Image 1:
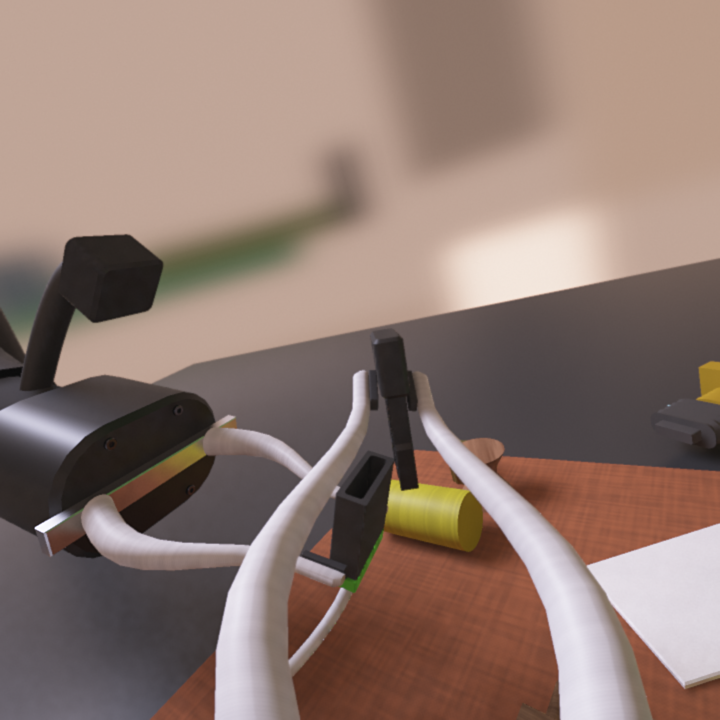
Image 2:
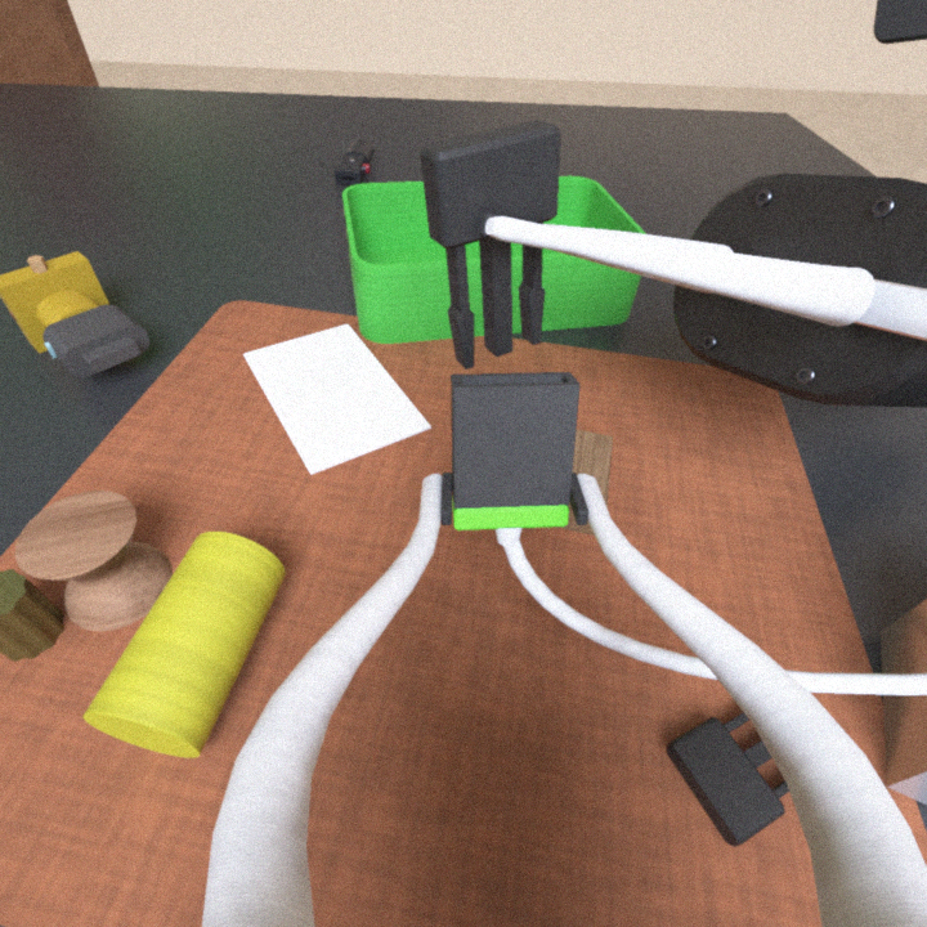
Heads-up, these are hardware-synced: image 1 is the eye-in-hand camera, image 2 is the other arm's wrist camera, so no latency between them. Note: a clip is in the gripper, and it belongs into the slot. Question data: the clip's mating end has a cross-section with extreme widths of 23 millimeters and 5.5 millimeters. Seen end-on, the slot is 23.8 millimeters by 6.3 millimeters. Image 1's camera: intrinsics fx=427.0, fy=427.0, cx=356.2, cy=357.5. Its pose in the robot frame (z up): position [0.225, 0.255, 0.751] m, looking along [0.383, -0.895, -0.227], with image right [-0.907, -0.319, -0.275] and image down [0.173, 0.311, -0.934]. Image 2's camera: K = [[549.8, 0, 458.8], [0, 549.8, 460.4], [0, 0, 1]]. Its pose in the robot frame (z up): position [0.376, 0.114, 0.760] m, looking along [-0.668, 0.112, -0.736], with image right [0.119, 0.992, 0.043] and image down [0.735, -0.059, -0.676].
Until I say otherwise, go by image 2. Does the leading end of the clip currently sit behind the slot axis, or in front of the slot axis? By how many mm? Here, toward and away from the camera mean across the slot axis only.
12 mm behind

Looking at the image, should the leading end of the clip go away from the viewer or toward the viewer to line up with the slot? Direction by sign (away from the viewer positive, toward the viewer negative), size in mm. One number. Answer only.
-12
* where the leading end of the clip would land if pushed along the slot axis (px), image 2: (498, 365)
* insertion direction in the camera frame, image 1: [-0.10, 0.93, 0.36]
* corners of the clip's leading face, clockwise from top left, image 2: (455, 359), (529, 333), (541, 342), (466, 369)

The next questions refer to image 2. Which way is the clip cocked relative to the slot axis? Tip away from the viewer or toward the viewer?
away

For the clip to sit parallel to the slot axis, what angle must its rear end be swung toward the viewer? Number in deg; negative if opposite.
-19

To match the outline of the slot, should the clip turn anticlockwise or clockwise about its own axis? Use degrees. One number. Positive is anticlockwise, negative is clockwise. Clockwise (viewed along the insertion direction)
-23

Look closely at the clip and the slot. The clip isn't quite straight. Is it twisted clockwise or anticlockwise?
anticlockwise
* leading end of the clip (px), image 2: (498, 350)
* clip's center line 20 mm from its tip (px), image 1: (396, 415)
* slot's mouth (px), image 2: (513, 379)
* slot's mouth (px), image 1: (367, 475)
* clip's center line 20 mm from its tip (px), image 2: (496, 271)
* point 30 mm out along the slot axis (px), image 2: (519, 234)
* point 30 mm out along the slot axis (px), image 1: (377, 393)
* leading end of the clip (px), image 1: (406, 474)
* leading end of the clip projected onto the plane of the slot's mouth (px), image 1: (404, 483)

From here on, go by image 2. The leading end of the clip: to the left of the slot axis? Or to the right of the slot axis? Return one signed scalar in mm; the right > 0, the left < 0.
-4

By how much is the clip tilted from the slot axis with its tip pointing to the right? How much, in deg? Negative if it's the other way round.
3

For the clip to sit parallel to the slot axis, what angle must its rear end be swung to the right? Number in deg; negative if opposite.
3

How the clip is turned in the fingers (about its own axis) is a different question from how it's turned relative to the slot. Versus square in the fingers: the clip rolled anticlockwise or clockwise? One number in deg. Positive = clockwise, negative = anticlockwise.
0
